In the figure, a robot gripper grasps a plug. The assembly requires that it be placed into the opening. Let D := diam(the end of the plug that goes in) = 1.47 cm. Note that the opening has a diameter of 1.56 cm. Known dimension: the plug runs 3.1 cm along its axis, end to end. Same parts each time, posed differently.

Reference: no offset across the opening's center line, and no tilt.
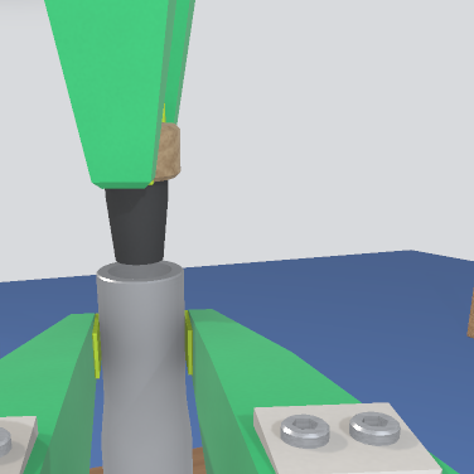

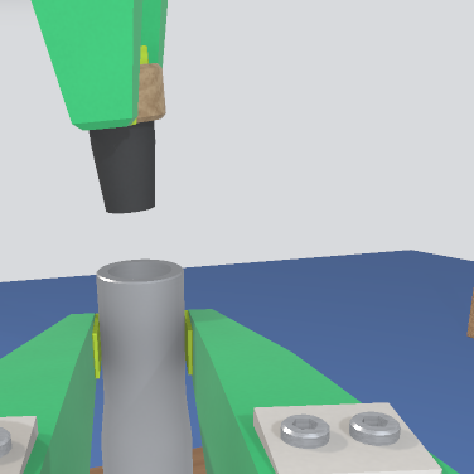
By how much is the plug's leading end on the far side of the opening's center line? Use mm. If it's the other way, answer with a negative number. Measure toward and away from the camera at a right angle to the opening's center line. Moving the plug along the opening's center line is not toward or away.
+0.6
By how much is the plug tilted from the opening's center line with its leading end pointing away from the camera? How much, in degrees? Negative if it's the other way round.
-1
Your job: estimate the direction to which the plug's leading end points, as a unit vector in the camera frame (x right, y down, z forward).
[0.10, 0.92, 0.37]
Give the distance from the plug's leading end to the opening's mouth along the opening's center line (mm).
14.8 mm

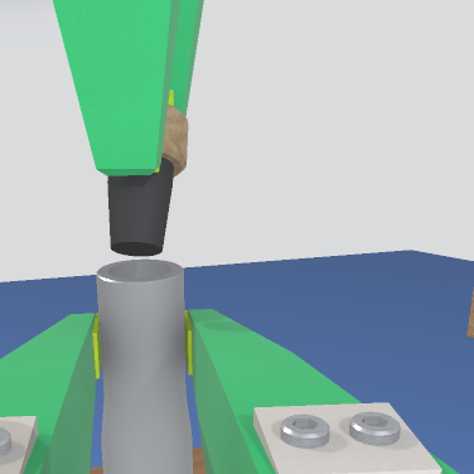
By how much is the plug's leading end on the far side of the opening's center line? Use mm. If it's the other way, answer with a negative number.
-12.0
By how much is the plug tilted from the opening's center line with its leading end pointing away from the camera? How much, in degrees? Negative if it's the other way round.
-30
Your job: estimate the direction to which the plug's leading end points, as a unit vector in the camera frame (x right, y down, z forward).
[-0.05, 0.99, -0.12]
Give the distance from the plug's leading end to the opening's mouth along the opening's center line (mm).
8.0 mm

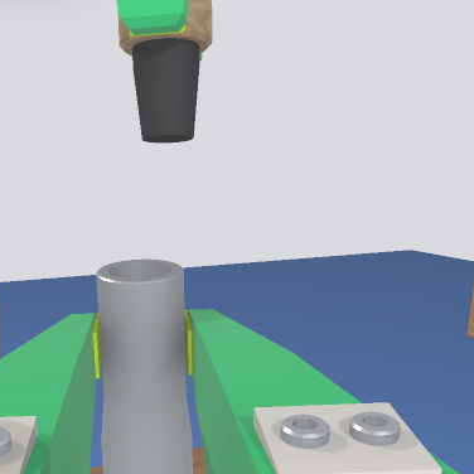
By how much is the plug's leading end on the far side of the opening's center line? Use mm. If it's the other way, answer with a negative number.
-0.7
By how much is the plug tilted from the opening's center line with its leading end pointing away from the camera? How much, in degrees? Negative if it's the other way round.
-13
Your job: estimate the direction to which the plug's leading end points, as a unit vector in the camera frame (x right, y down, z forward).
[0.03, 0.99, 0.16]
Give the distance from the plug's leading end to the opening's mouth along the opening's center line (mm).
30.3 mm

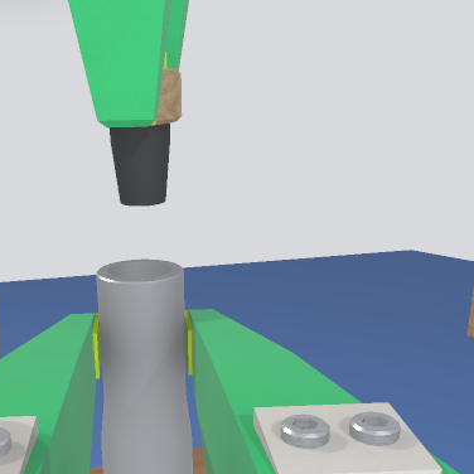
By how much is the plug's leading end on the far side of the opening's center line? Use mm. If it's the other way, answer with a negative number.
+14.1
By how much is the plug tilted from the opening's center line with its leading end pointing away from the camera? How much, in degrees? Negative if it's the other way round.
+2
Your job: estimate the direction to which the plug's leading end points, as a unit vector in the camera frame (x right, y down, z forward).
[0.04, 0.90, 0.43]
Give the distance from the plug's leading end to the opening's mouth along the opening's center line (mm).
14.1 mm

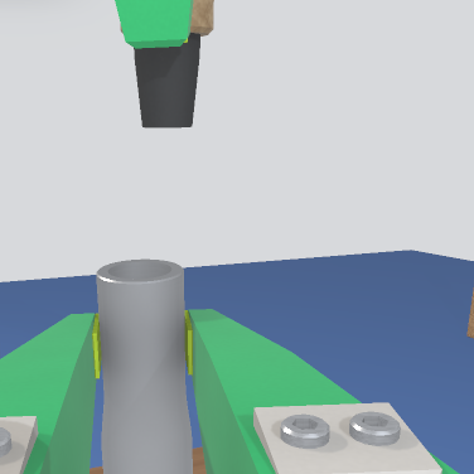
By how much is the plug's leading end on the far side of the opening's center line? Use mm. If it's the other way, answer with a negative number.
+5.3
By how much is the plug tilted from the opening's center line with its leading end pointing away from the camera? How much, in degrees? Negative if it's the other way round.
-2
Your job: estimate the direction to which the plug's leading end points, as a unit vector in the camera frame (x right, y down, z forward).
[0.01, 0.93, 0.36]
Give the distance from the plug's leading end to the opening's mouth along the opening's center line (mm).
32.5 mm

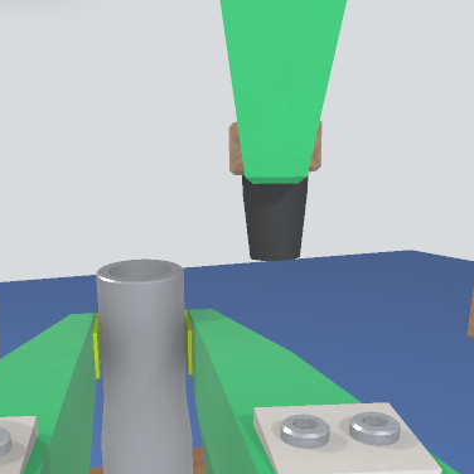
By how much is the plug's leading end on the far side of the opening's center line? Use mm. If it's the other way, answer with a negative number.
-1.0
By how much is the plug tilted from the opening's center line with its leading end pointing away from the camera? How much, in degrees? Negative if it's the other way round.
-6
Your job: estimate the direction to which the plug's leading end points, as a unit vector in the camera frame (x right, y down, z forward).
[0.05, 0.96, 0.28]
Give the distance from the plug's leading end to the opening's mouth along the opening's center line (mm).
3.0 mm

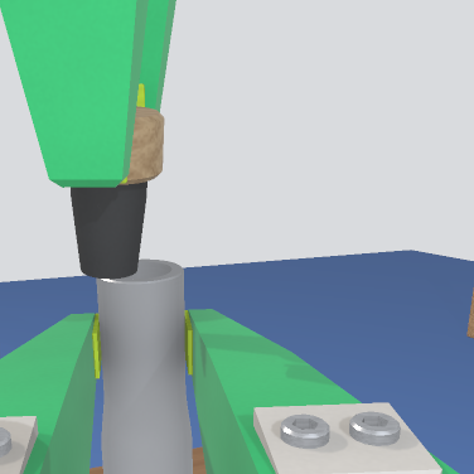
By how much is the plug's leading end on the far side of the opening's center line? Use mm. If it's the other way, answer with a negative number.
-25.2
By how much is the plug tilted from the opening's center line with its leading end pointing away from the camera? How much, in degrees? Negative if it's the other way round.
+5
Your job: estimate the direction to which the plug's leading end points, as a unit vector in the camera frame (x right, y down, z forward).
[-0.03, 0.89, 0.46]
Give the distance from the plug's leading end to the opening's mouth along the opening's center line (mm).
7.4 mm
